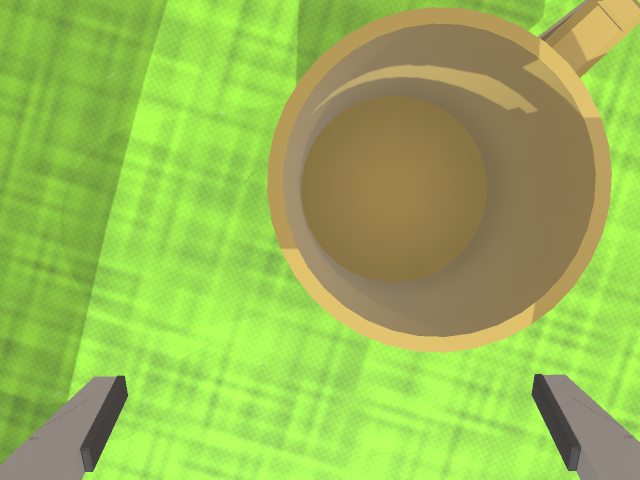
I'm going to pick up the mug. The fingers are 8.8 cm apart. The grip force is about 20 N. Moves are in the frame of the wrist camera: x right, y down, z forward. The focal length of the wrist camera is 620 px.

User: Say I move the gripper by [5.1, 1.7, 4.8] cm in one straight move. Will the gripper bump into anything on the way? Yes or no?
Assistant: No
